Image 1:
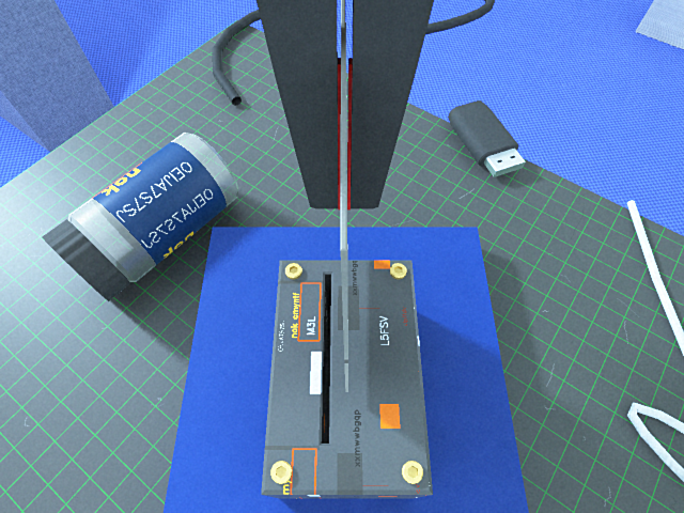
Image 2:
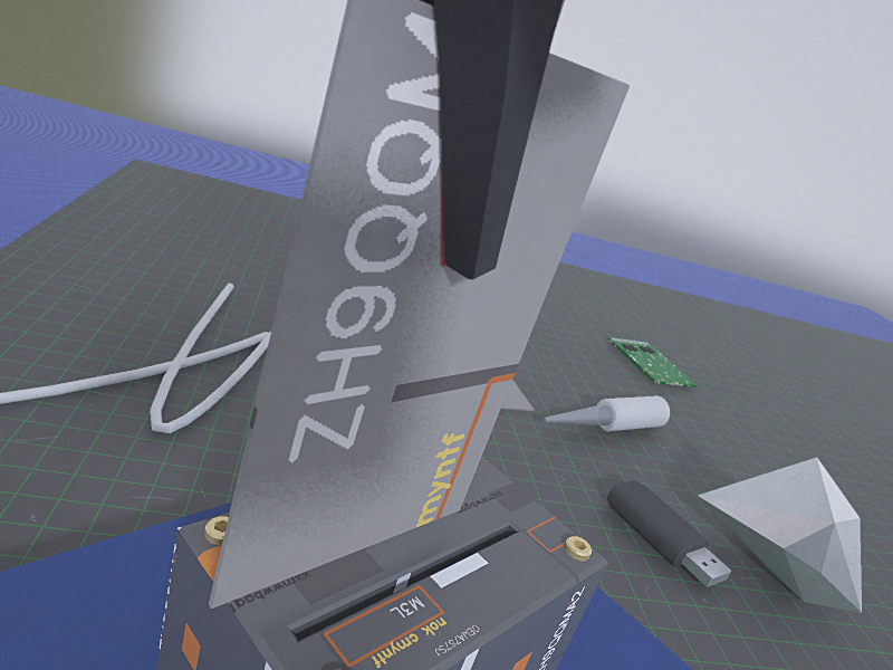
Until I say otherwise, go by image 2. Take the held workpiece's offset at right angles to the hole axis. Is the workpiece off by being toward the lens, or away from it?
Toward the lens, 6 mm.
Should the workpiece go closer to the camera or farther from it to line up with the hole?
Farther
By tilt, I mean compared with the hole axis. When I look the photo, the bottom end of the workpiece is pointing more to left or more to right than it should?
left
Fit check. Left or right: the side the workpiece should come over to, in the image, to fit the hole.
Right
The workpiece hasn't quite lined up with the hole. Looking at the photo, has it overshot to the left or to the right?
It has overshot to the left.
